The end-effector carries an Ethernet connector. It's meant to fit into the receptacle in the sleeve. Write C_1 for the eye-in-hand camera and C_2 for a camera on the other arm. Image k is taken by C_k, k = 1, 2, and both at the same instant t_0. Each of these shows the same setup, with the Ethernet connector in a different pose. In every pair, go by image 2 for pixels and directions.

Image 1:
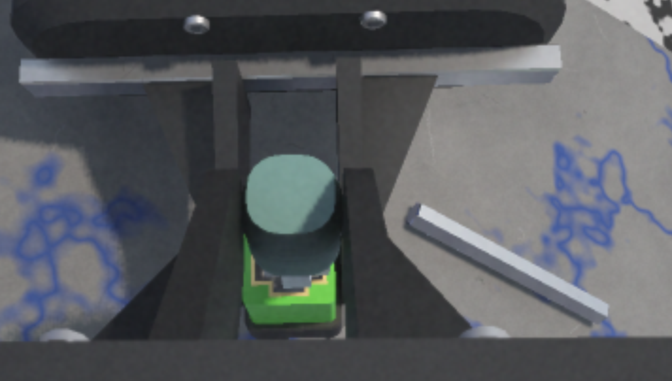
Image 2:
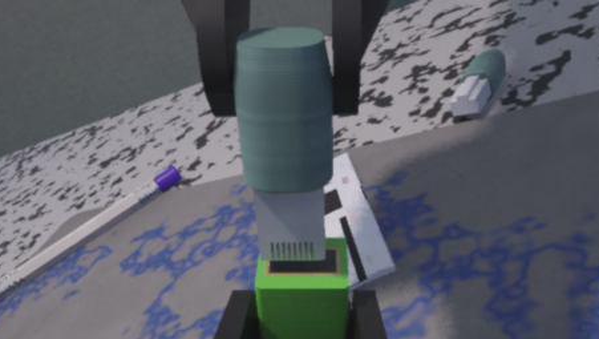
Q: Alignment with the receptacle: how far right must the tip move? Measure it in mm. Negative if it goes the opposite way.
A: 1.7
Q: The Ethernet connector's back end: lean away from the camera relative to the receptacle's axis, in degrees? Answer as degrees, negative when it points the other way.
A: 2
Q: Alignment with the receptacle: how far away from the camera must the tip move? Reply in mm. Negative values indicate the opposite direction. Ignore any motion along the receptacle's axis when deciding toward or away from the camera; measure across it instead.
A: -0.3
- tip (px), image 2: (293, 251)

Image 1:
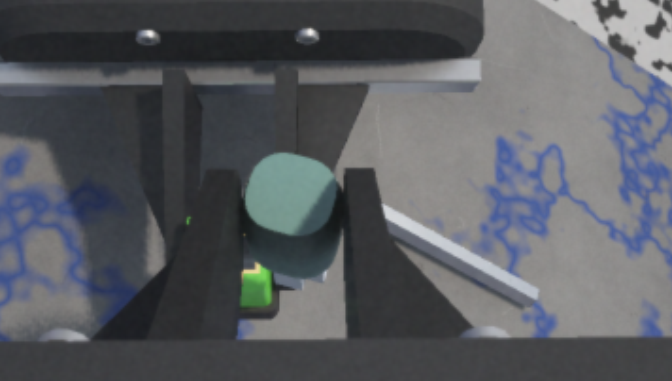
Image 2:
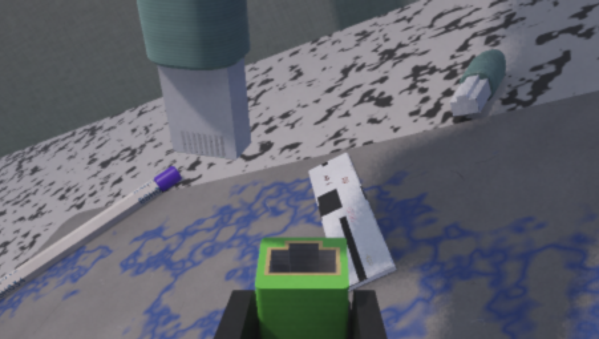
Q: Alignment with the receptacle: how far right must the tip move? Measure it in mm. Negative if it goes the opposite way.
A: 14.3
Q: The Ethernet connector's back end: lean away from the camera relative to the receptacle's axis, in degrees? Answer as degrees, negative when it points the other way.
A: 0
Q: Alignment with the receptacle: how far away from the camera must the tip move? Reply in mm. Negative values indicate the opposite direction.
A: -8.1
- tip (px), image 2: (213, 148)

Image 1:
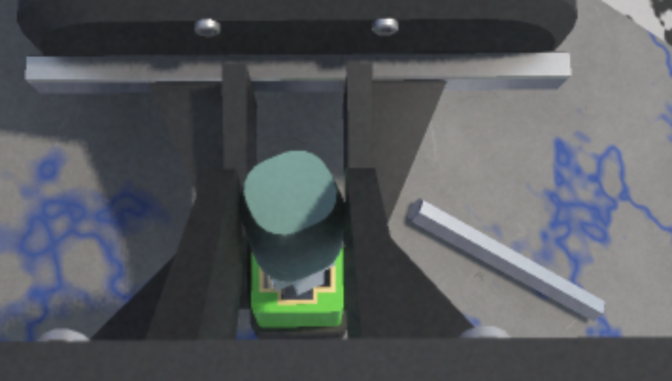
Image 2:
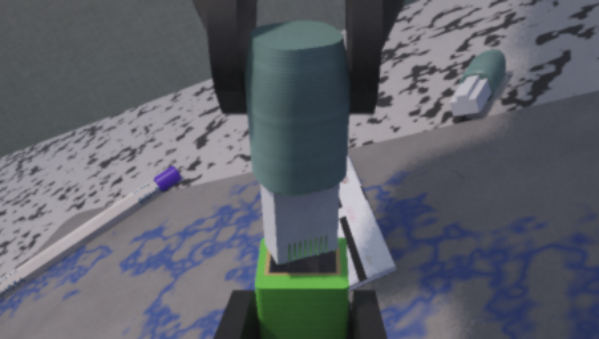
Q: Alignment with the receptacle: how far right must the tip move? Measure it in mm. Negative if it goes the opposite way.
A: 0.3
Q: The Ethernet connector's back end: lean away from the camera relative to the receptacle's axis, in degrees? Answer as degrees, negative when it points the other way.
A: -2
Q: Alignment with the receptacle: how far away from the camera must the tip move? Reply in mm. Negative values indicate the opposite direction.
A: 0.3
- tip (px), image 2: (301, 247)
